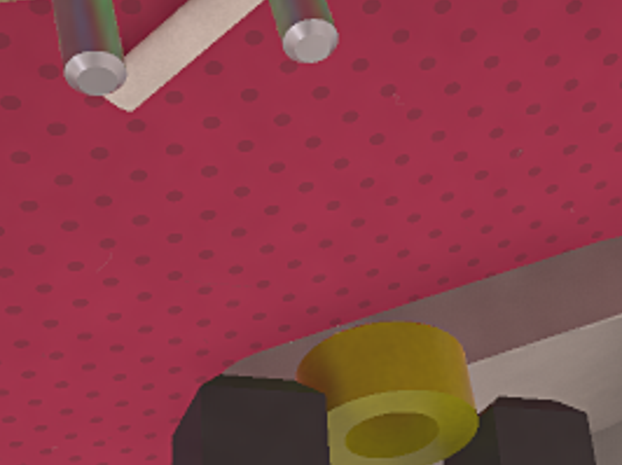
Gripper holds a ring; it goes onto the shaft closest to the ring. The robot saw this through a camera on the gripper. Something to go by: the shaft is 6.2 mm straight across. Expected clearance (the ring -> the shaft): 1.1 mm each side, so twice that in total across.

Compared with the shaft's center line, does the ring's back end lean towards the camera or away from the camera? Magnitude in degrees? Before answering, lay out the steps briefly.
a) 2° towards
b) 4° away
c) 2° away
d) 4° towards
If it were straight, the ring would be seen about 62° from end-on
It's seen about 58° from end-on
Its back end leans 62 - 58 = 4° towards the camera, so its leading end points away from the camera
So: d

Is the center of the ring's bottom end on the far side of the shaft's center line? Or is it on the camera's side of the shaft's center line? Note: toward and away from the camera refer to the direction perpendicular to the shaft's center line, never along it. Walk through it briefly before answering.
Leading end at (381, 367), shaft at (313, 48)
Gap along the axis ≈ 41.5 mm
Pushed straight on, it lands at (283, 50)
Its miss has a component of 6.5 px towards the camera
Scale that way ≈ 6.97 px/mm
Offset = 6.5 / 6.97 = 0.9 mm
So: camera's side

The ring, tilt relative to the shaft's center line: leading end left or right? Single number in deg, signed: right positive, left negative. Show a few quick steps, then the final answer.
Leading end at (381, 367)
10 mm back along its center line: (396, 464)
If it were straight, that would be at (410, 463)
The difference has a component of 13.4 px left
At about 11.53 px/mm, that's 13.4 / 11.53 = 1.2 mm
Its back end leans asin(1.2 / 10) = 7° that way, so its leading end points right
So: 7
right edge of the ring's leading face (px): (463, 350)
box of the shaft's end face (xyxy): [295, 34, 330, 62]
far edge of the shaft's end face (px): (316, 61)
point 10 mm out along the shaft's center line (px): (334, 114)
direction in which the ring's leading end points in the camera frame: [-0.19, -0.85, 0.50]
